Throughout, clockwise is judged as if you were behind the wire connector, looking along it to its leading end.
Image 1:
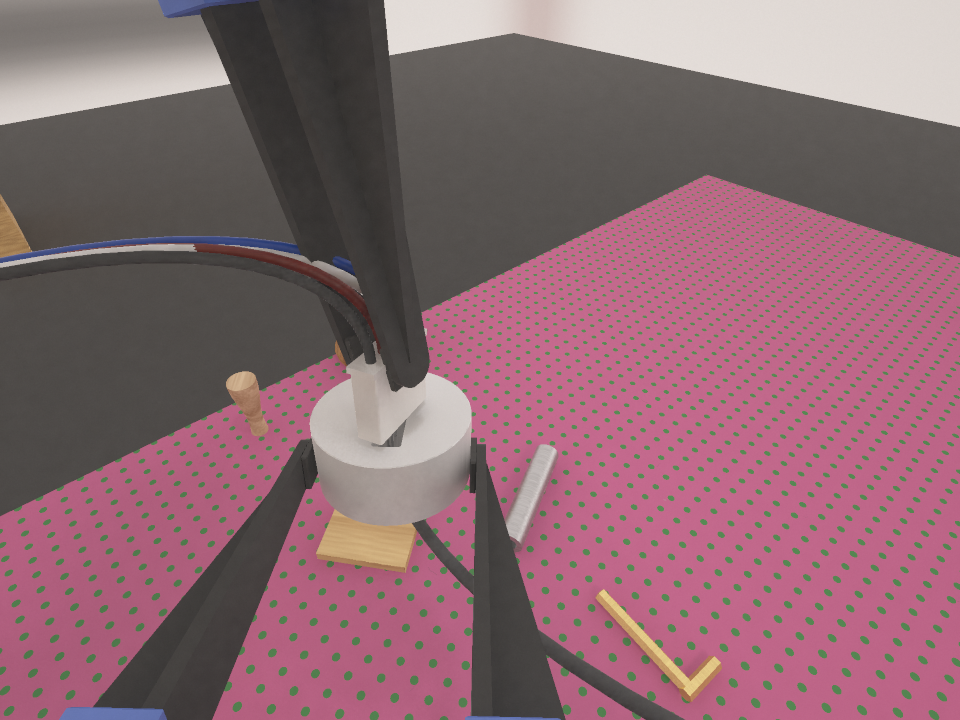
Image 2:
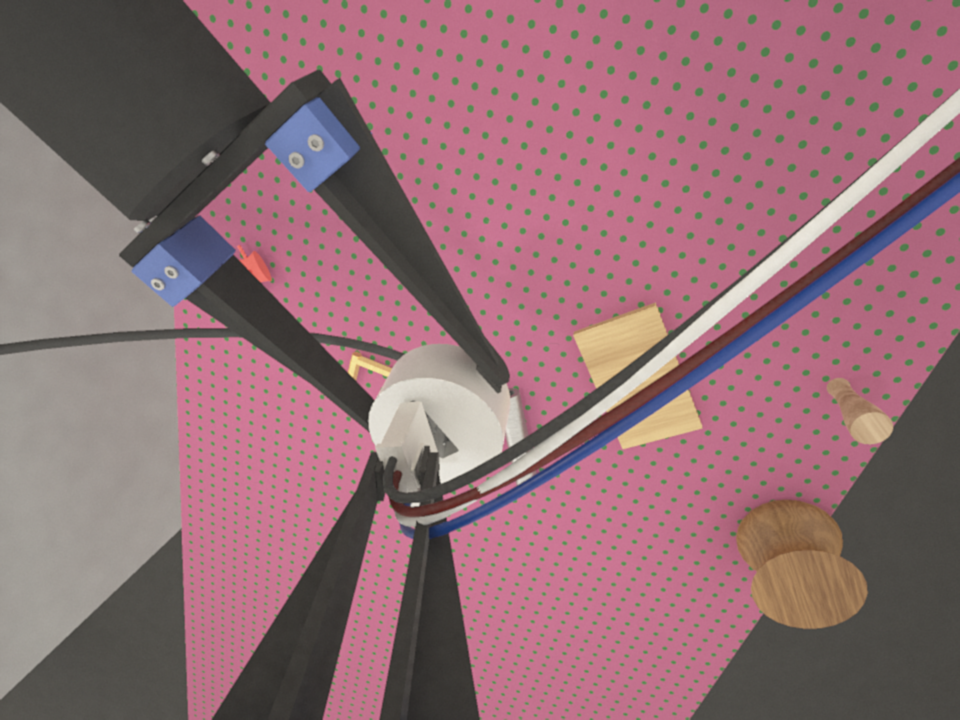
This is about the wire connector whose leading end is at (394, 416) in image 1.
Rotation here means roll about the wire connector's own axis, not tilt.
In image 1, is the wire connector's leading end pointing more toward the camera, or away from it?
away
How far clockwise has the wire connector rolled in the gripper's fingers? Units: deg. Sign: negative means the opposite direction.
-12
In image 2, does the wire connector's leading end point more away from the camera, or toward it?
away
